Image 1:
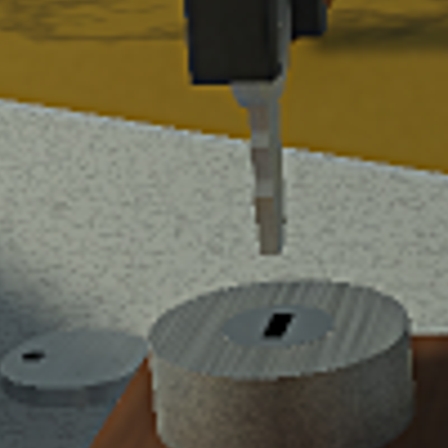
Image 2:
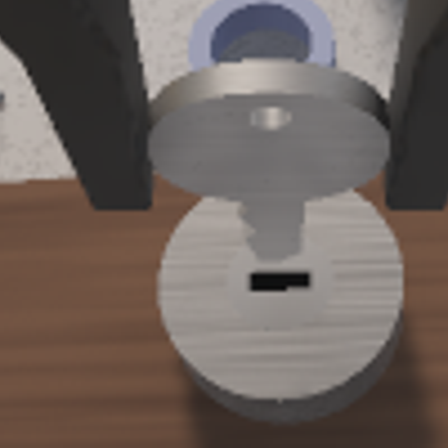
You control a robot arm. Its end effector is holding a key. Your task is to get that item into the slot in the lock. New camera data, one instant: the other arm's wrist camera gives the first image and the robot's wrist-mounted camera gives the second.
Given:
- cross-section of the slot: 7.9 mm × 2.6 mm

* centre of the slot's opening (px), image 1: (277, 326)
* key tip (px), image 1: (271, 253)
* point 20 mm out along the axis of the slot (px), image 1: (264, 167)
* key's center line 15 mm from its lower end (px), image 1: (264, 129)
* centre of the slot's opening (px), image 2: (280, 280)
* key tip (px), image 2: (268, 253)
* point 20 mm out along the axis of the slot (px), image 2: (265, 216)
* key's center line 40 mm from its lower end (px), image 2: (268, 83)
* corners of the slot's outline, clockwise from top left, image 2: (249, 272), (311, 270), (311, 289), (249, 291)
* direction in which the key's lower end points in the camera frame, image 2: [0.00, 0.26, 0.97]
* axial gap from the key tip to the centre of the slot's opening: 9.5 mm
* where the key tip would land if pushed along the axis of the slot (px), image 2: (275, 281)
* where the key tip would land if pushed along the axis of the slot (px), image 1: (277, 328)
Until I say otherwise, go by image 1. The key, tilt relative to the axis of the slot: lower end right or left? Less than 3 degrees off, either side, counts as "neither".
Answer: neither
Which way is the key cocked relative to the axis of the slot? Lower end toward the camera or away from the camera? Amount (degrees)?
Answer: toward, 5.0 degrees
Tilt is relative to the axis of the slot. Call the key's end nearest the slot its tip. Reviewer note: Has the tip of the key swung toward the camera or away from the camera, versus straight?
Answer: The tip has swung 5.0° toward the camera.
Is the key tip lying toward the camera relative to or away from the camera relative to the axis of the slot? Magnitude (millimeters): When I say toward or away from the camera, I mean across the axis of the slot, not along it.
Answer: toward, 0.6 mm
